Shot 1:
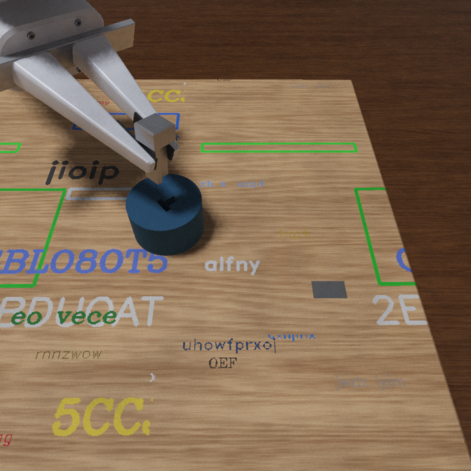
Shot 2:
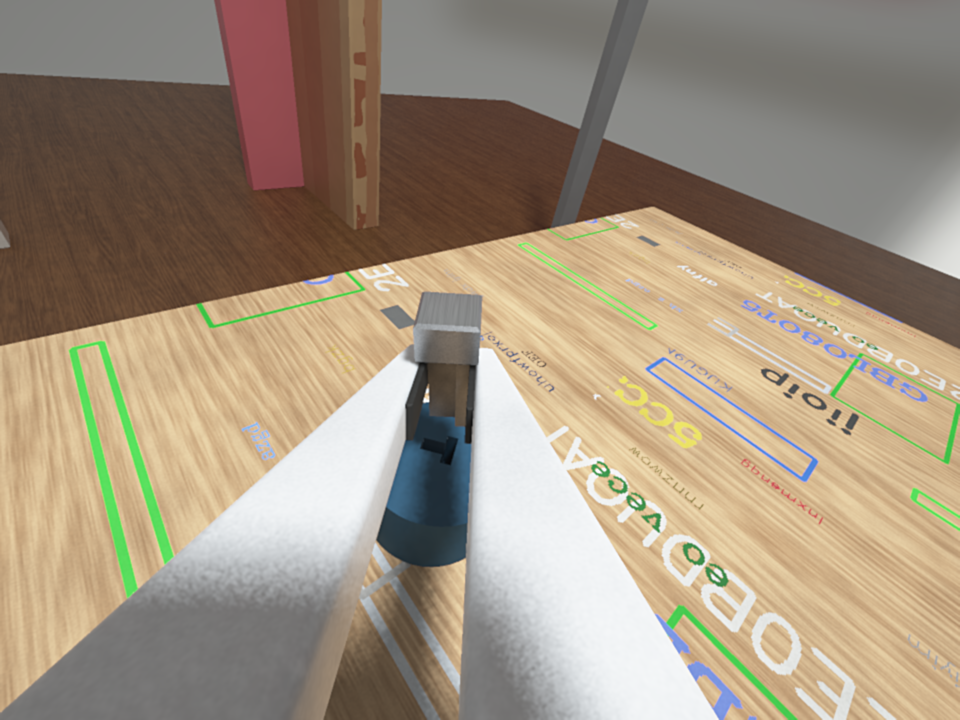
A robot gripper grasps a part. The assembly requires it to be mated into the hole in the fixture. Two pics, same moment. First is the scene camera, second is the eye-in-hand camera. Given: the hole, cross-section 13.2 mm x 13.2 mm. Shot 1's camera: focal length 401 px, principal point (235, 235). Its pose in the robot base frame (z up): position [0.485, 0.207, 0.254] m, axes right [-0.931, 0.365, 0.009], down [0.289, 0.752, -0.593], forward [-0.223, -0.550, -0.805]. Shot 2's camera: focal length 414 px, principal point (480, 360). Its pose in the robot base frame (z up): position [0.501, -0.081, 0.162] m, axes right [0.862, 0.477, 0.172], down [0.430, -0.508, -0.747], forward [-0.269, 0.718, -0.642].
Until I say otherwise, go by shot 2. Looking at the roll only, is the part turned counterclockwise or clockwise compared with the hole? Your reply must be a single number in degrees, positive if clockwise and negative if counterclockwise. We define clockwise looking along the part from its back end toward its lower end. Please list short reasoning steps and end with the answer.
Across its lower end, its midline runs from (430, 410) to (467, 412)
Matched to the hole, that would run from (430, 408) to (467, 414)
So it's rolled about 9° counterclockwise
=> -9

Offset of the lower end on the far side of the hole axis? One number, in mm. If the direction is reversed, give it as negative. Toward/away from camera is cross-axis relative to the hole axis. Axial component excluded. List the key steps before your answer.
Shot 2: lower end at (448, 411), hole at (438, 447)
Shot 1: lower end at (158, 176), hole at (168, 202)
Let g be the gap along the axis, d the offset away from shot 2's camera, and s the offset to the right in shot 2
s ≈ 1.5 mm
In shot 2 it looks 12.3 mm out along the axis: 0.61 g + 0.8 d - 0.01 s = 12.3
In shot 1 it looks 18.7 mm out along the axis: 0.67 g - 0.63 d - 0.4 s = 18.7
Solving: g = 25.2 mm, d = -3.8 mm
=> -3.8

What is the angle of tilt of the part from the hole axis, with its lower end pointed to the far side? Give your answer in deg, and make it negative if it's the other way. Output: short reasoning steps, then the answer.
If it were straight, the part would be seen about 42° from end-on
It's seen about 42° from end-on
Its back end leans 42 - 42 = 0°
=> 0

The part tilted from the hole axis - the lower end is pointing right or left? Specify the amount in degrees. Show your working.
Lower end at (448, 411)
30 mm back along its center line: (449, 342)
If it were straight, that would be at (461, 343)
The difference has a component of 12.0 px left
At about 3.43 px/mm, that's 12.0 / 3.43 = 3.5 mm
Its back end leans asin(3.5 / 30) = 7° that way, so its lower end points right
=> right, 7°
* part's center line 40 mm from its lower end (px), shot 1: (154, 125)
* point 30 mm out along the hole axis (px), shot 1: (163, 172)
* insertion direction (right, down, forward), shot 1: [-0.01, 0.59, 0.81]
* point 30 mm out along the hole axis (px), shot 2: (447, 393)
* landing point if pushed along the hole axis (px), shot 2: (440, 456)
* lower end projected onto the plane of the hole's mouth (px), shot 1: (163, 200)
